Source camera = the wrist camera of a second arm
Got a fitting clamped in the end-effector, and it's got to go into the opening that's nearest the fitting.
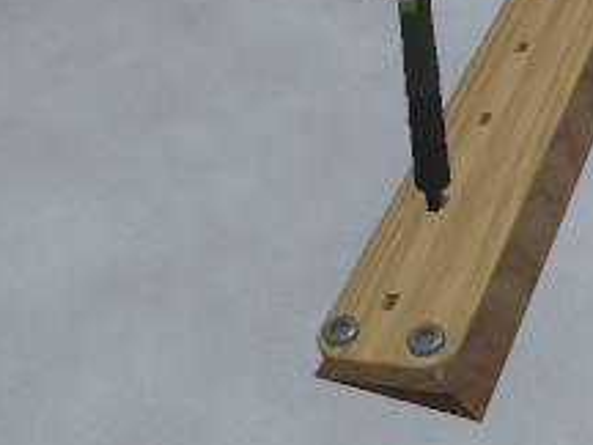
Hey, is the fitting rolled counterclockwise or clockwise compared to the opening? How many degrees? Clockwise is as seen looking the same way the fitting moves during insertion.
Hard to tell from this view: somewhere between 46° clockwise and 11° counterclockwise. I'd look again from closer, or from another side.
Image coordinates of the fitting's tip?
[435, 206]
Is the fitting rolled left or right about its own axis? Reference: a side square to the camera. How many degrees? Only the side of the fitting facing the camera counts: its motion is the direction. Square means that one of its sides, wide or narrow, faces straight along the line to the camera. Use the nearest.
Hard to tell from this view: probably between 58° left and 1° left. I'd look again from closer, or from another side.
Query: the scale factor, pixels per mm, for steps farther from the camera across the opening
2.9
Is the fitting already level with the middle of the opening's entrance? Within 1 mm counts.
Yes
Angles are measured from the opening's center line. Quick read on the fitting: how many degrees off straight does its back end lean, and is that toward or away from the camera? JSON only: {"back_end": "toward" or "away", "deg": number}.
{"back_end": "toward", "deg": 4}
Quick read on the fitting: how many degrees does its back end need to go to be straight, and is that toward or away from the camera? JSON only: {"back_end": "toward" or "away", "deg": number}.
{"back_end": "away", "deg": 4}
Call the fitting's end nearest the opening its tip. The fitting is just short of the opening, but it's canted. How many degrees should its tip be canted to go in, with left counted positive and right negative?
-7°
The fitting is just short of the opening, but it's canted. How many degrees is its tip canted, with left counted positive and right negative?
+7°
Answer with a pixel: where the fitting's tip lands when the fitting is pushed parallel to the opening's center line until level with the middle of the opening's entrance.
[435, 207]
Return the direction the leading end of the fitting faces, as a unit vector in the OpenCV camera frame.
[0.11, 0.59, 0.80]
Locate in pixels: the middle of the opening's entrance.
[441, 202]
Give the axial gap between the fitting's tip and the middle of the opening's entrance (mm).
0.3
